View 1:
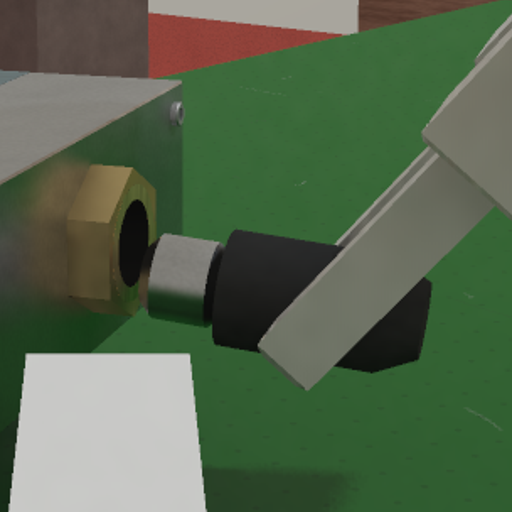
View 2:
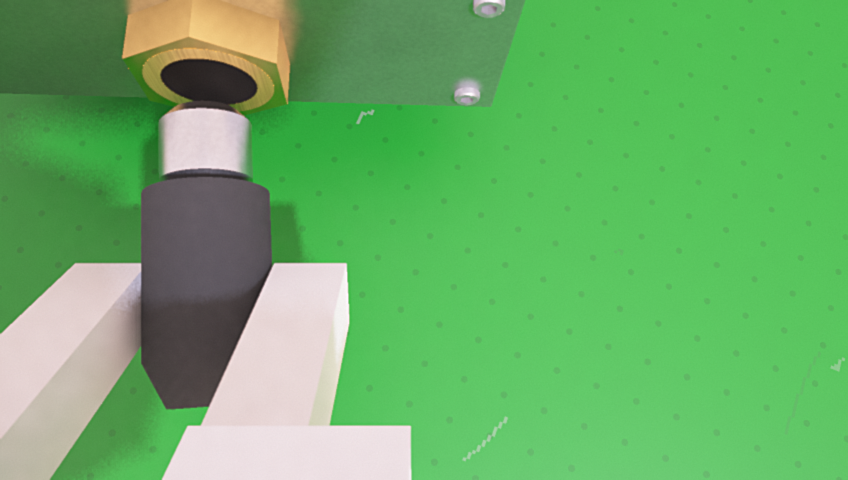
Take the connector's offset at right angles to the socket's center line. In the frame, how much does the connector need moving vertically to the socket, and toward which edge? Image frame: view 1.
5.0 mm, toward the top edge
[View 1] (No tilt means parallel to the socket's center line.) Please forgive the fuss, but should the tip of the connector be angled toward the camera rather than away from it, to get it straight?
No
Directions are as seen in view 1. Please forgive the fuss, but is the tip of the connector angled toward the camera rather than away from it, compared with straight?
Yes
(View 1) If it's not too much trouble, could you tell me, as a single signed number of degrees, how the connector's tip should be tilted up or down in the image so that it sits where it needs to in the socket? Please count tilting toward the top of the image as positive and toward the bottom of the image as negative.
-4°
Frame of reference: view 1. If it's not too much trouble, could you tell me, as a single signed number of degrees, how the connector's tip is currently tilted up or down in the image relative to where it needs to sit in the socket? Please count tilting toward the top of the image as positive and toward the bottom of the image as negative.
+4°
